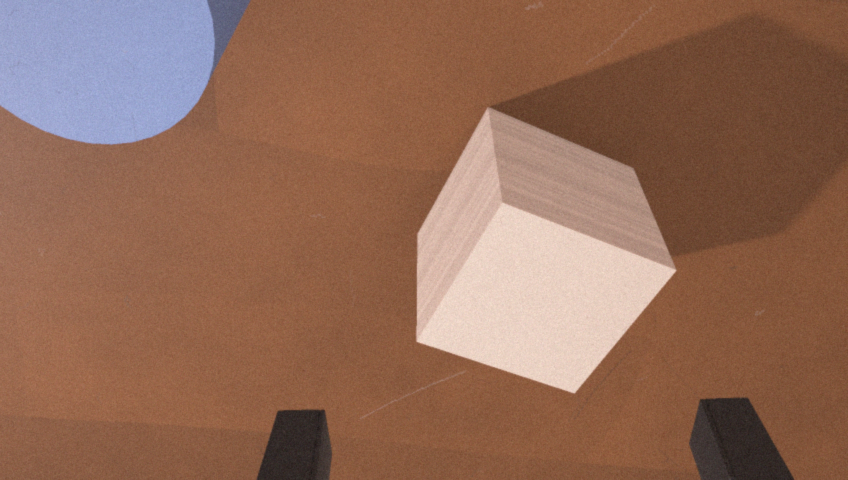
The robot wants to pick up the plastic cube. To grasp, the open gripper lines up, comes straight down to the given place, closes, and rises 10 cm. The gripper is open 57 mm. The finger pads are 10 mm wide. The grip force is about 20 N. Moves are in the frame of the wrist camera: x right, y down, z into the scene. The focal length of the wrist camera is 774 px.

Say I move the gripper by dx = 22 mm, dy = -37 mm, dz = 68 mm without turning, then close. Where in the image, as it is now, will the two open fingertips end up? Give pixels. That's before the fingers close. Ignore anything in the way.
[452, 213] and [686, 205]

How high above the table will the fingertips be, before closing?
14 mm

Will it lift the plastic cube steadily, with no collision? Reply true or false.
false

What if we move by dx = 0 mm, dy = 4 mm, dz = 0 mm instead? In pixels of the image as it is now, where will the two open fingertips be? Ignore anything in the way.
[328, 455] and [694, 446]

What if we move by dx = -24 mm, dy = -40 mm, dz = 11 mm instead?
[195, 181] and [528, 170]
